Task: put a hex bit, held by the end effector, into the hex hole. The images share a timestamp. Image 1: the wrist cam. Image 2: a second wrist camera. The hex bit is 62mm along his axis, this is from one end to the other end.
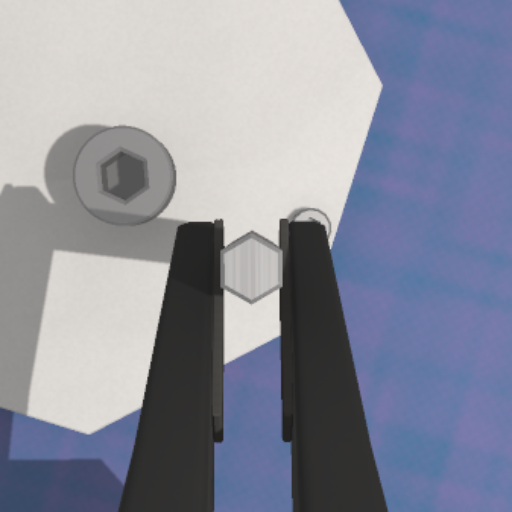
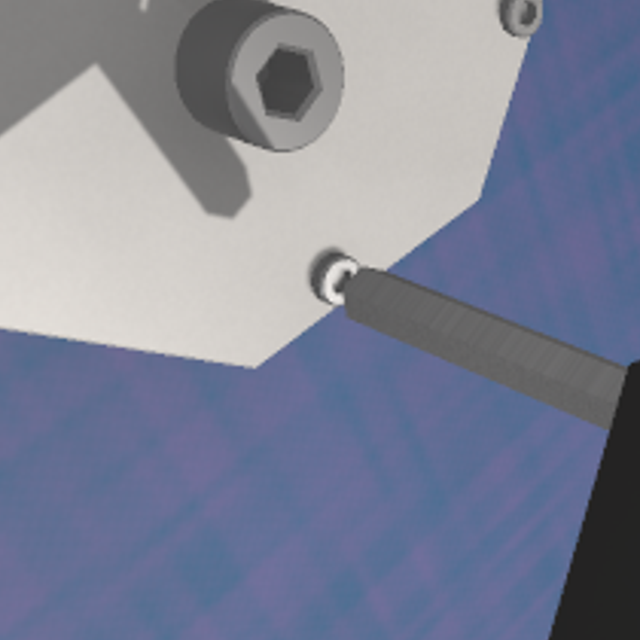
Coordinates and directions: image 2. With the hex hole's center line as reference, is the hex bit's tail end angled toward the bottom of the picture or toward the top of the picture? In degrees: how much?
0°
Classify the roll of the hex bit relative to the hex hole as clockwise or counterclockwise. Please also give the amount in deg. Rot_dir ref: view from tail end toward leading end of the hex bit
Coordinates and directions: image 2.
Clockwise, 5°
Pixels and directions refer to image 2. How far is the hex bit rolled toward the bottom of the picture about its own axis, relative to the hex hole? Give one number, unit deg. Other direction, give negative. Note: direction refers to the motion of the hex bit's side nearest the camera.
-5
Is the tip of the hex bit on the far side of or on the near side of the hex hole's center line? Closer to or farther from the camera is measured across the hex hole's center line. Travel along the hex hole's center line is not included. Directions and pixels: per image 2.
Far side
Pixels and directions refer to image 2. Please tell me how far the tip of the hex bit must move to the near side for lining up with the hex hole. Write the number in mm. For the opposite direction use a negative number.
13
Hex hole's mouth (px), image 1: [122, 175]
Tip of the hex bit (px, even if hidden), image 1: [252, 254]
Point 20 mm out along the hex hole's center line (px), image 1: [106, 169]
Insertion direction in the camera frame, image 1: [-0.03, -0.03, 1.00]
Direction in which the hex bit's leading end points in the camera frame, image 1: [-0.03, -0.03, 1.00]
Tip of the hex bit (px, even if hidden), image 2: [362, 292]
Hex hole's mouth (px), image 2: [289, 83]
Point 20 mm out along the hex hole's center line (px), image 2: [418, 123]
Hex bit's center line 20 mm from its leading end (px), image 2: [489, 345]
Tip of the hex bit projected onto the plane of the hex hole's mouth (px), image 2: [322, 276]
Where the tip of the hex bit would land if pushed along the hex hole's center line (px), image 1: [252, 253]
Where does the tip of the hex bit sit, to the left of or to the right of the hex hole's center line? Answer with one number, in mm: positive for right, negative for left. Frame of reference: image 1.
19
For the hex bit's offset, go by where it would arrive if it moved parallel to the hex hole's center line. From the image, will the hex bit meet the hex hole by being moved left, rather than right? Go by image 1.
Yes
